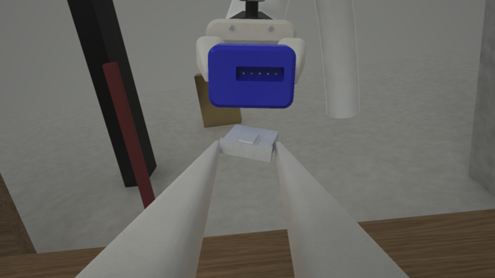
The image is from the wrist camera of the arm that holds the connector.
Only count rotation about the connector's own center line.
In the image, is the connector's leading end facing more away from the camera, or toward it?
away
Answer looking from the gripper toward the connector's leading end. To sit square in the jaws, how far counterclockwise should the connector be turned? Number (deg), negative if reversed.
4
